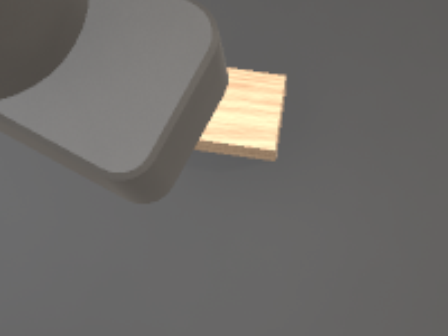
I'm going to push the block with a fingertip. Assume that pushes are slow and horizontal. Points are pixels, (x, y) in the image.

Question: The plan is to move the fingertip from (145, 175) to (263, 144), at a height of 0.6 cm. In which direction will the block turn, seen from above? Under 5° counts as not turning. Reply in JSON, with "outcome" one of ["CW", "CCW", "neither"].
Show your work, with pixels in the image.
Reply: In the image, it goes mostly right.
The center of mass is at (232, 112).
The push's line passes below the center of mass.
Pushing right, below the center of mass, turns it counterclockwise.
Answer: {"outcome": "CCW"}
